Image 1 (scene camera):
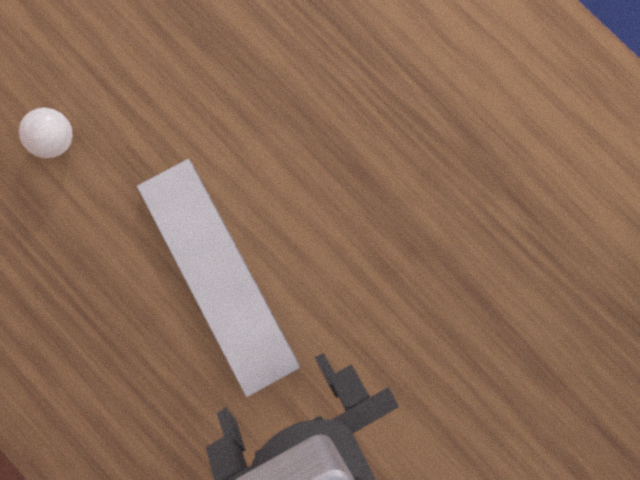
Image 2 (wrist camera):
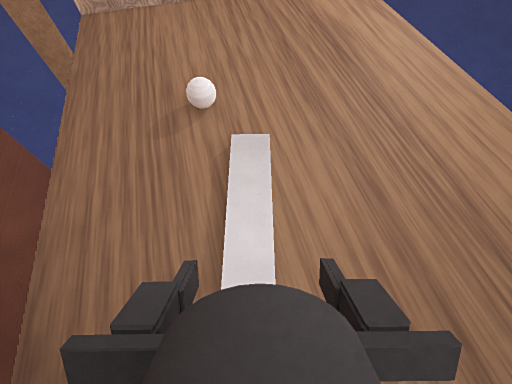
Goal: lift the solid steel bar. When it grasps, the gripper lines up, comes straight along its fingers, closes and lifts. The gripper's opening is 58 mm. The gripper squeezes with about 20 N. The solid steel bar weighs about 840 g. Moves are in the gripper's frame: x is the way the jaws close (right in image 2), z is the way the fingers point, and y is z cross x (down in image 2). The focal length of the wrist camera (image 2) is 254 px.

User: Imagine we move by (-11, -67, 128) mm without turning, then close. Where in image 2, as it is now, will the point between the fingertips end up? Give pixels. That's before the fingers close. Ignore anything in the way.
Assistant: (244, 129)

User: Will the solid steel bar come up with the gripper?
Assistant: No
